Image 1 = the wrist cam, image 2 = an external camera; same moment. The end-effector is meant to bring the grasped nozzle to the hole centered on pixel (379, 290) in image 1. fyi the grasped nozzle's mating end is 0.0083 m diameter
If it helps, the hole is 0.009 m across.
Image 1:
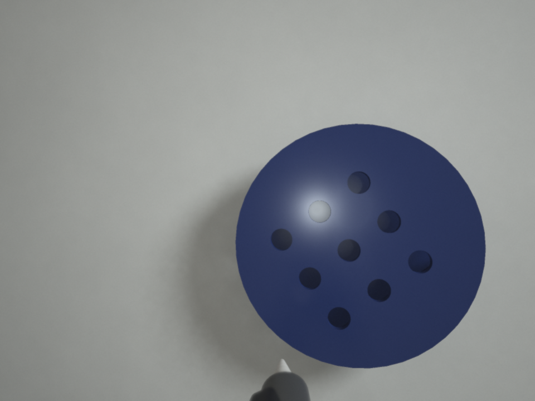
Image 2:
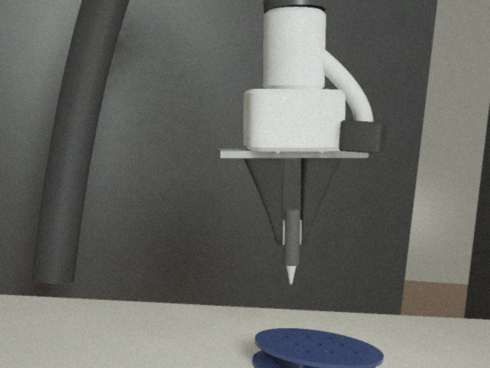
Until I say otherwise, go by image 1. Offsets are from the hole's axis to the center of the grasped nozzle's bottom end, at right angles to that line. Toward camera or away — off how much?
7.6 mm away from the camera.
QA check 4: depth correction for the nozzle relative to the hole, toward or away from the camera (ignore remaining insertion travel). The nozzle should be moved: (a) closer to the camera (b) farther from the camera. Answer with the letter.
a
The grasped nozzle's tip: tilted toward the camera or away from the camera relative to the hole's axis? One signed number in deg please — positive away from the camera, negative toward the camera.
-5.5
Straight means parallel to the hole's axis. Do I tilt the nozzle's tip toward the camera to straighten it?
No.
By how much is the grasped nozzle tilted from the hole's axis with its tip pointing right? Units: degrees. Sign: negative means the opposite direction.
-7.0
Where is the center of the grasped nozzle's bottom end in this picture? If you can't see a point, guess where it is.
(281, 361)
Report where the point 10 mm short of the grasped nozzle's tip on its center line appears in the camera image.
(283, 379)
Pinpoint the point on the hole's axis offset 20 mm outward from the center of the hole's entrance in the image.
(389, 303)
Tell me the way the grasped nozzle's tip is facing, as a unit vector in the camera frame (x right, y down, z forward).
[0.00, -0.05, 1.00]
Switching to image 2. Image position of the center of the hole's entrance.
(293, 343)
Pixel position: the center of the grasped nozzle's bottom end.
(290, 283)
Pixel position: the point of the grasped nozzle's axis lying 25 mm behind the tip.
(291, 253)
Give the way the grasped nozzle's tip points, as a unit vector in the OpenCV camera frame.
[-0.01, 0.99, 0.12]
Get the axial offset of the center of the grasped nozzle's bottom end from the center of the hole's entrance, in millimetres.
38.1
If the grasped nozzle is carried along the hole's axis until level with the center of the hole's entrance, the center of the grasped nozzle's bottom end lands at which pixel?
(285, 330)
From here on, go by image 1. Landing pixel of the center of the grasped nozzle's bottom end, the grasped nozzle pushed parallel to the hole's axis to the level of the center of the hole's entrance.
(291, 322)
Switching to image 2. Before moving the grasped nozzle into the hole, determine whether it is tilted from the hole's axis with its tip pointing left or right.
right
